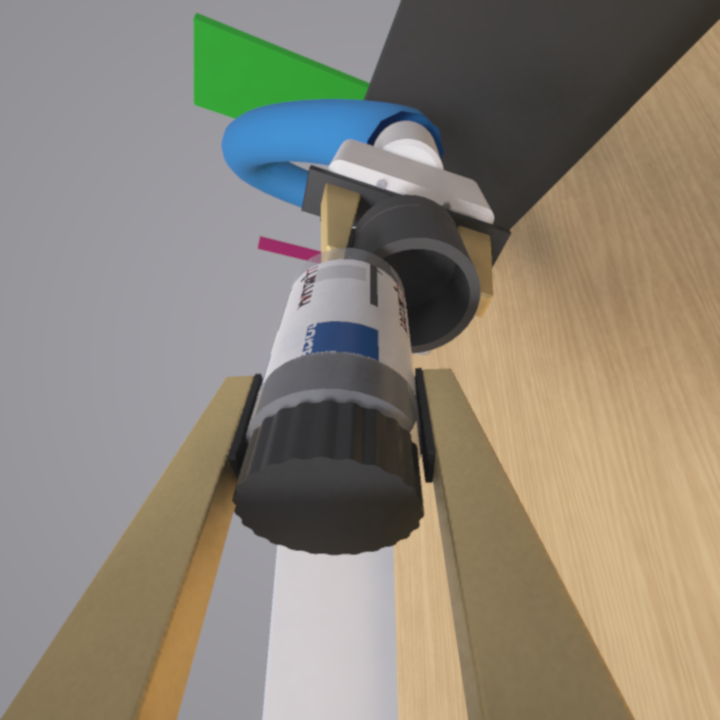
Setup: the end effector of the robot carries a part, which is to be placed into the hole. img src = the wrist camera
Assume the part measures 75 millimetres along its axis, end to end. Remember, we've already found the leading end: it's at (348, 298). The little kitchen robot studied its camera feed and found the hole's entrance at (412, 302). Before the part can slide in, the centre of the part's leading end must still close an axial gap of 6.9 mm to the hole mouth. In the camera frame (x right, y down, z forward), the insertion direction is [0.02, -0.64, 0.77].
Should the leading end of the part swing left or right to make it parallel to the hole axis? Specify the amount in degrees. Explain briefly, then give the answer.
Leading end at (348, 298)
50 mm back along its center line: (337, 413)
If it were straight, that would be at (339, 411)
The difference has a component of 1.9 px left
At about 4.32 px/mm, that's 1.9 / 4.32 = 0.4 mm
Its rear end leans asin(0.4 / 50) = 0° that way
So: 0°

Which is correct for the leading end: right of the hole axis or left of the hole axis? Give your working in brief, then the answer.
Leading end at (348, 298), hole at (412, 302)
Gap along the axis ≈ 6.9 mm
Pushed straight in, it lands at (348, 287)
Its miss has a component of 63.1 px left
Scale that way ≈ 2.91 px/mm
Offset = 63.1 / 2.91 = 21.7 mm
So: Left

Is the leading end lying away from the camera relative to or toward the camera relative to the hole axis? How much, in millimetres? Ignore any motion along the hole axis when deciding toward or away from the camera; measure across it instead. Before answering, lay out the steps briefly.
Leading end at (348, 298), hole at (412, 302)
Gap along the axis ≈ 6.9 mm
Pushed straight in, it lands at (348, 287)
Its miss has a component of 18.0 px toward the camera
Scale that way ≈ 2.53 px/mm
Offset = 18.0 / 2.53 = 7.1 mm
So: Toward, 7.1 mm

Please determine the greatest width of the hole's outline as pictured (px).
114 px

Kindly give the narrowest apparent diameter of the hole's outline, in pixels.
96 px

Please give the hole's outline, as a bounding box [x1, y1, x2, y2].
[357, 249, 469, 346]

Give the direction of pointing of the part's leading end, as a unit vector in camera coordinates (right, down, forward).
[0.02, -0.65, 0.76]

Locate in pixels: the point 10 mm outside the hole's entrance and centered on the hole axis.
(415, 318)

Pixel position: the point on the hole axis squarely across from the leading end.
(414, 312)
